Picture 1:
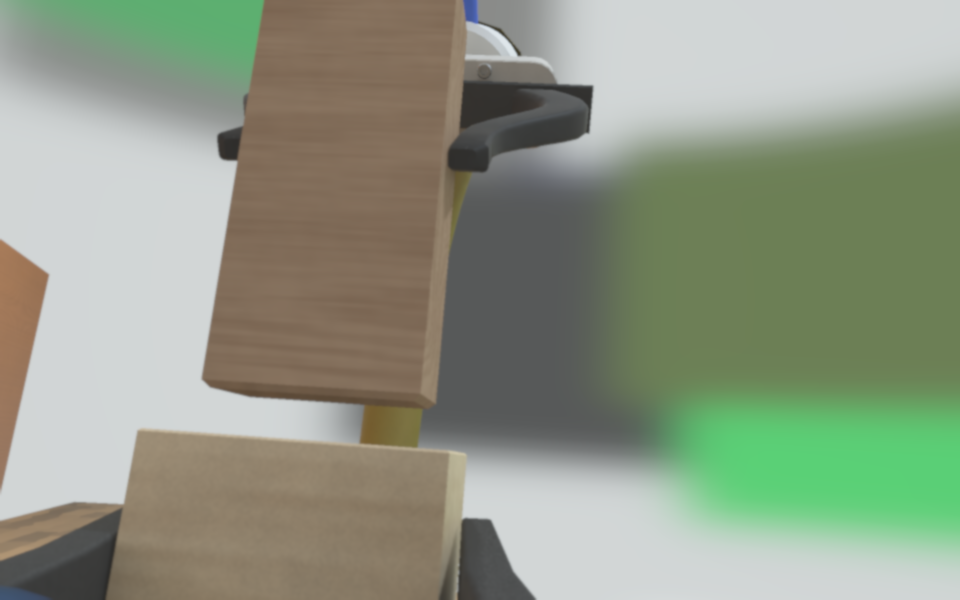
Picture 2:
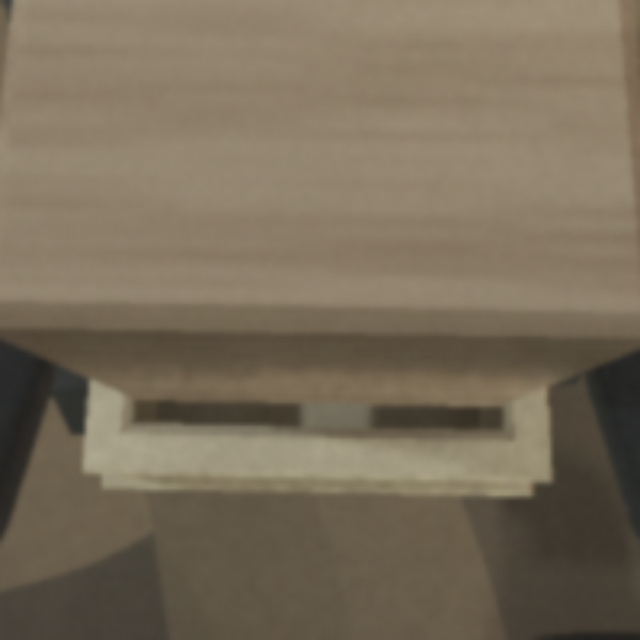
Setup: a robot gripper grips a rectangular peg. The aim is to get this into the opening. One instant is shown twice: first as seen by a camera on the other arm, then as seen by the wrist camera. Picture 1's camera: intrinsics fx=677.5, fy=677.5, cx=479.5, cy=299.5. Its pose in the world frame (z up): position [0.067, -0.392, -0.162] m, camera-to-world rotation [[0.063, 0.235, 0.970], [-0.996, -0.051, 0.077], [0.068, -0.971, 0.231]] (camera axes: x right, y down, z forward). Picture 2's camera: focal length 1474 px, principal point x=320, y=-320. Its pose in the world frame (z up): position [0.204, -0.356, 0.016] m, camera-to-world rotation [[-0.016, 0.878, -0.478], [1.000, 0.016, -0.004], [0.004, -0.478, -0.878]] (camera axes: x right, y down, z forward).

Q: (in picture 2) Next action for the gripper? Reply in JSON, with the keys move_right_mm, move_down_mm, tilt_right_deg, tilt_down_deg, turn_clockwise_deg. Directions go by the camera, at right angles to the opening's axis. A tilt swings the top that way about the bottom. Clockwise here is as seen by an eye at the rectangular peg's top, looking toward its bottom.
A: {"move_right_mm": 0.0, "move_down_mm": 0.5, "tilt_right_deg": 0, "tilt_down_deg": 0, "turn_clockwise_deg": 0}
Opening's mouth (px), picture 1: x=320, y=442
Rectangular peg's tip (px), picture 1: x=325, y=399
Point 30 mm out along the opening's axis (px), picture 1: x=341, y=279
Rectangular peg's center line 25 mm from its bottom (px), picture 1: x=341, y=265
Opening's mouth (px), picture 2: x=319, y=313
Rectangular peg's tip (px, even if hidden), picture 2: x=319, y=300
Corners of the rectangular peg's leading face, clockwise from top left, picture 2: x=160, y=212, x=480, y=217, x=486, y=393, x=149, y=387
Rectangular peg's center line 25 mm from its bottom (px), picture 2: x=319, y=271
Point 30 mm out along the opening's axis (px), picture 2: x=319, y=280
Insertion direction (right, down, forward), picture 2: [0.00, 0.48, 0.88]
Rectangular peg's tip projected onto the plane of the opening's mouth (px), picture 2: x=319, y=308
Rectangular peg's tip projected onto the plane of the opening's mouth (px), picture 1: x=320, y=442
